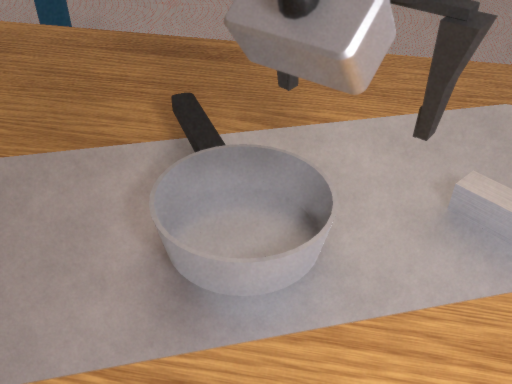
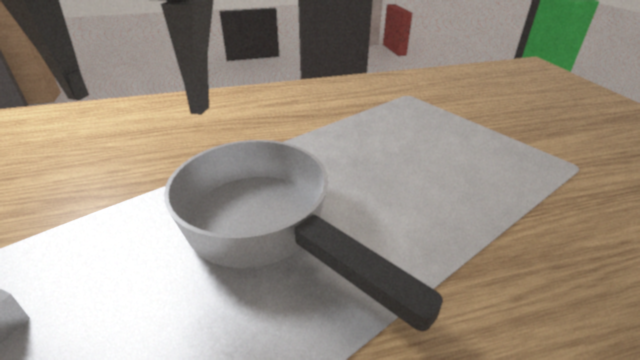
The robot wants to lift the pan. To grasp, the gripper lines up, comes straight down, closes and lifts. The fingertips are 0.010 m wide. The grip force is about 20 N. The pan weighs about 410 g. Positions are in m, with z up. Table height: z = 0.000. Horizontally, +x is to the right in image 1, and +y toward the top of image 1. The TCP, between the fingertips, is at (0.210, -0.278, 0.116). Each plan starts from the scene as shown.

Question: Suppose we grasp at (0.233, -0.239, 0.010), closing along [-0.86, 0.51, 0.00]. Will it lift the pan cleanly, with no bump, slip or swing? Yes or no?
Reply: No

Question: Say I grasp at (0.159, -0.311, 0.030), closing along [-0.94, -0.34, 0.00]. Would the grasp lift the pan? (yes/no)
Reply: no

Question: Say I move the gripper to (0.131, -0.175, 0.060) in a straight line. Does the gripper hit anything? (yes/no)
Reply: no

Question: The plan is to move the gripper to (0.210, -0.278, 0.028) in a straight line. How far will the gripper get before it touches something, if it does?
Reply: All the way
